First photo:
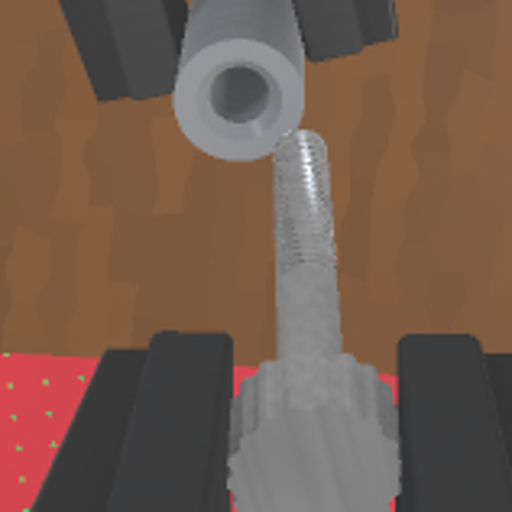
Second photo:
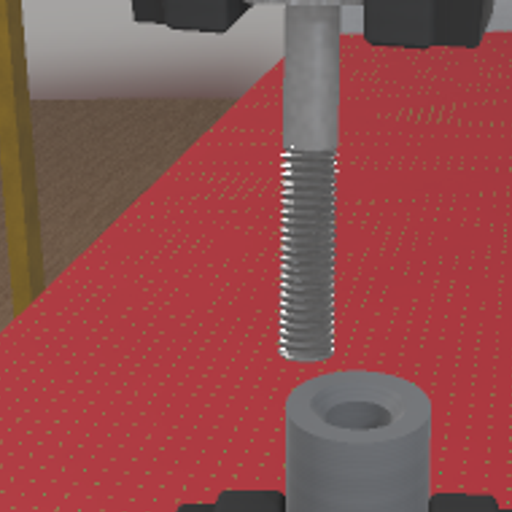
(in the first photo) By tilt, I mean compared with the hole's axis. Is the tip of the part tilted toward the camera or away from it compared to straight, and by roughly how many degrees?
Toward the camera, 8°
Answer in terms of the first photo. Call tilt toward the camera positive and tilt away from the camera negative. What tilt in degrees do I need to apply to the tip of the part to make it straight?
-8°
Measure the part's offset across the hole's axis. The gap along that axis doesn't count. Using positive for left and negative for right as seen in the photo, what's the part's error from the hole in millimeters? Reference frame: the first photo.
-5.8 mm
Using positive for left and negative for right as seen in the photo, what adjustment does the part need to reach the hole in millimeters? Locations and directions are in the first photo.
+5.8 mm
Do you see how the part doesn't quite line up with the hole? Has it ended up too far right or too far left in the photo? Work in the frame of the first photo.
It's ended up too far right.
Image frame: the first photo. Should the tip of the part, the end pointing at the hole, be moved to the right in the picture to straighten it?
Yes
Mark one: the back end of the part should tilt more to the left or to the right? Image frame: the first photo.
left
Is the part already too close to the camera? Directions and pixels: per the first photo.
No
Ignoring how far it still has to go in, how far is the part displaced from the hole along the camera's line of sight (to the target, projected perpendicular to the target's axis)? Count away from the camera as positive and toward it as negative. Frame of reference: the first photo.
+3.7 mm
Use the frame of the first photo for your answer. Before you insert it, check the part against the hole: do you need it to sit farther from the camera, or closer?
Closer
